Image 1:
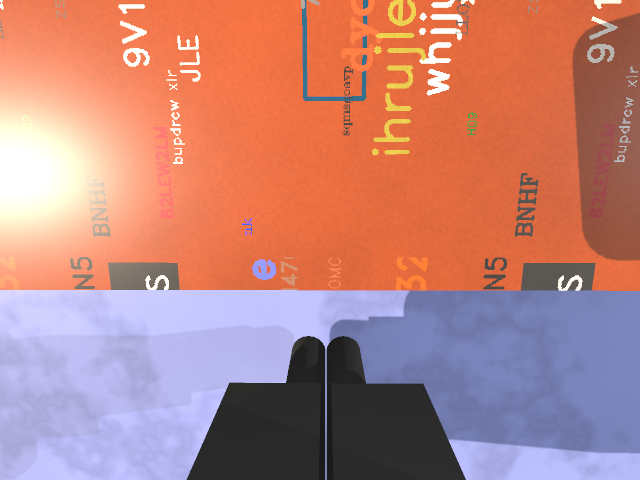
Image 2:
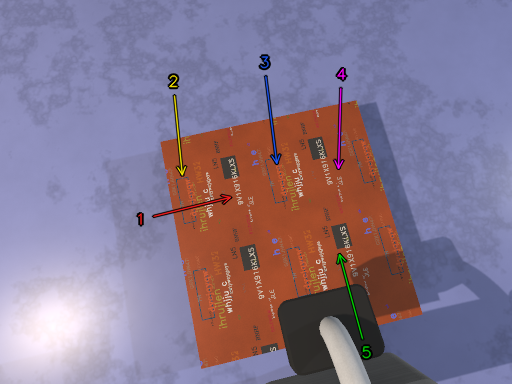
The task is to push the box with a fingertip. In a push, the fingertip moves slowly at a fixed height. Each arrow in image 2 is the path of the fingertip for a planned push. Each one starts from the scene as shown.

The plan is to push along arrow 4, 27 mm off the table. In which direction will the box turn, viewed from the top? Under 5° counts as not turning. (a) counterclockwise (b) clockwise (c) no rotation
b

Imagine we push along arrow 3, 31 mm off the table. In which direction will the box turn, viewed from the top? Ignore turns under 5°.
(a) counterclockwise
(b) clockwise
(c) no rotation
c
